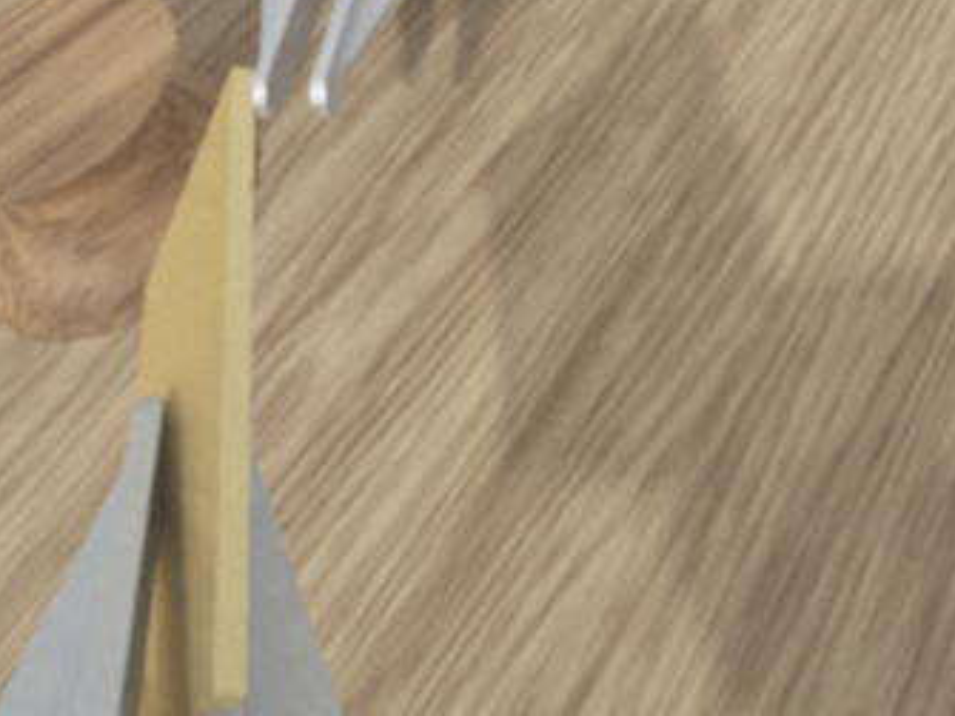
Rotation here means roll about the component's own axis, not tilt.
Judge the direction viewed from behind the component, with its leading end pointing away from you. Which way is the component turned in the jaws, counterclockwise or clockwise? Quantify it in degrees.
Clockwise, 16°
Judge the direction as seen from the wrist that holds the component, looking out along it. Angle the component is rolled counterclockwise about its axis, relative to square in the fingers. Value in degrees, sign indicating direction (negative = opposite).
-16
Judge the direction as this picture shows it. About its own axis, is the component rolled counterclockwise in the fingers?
No
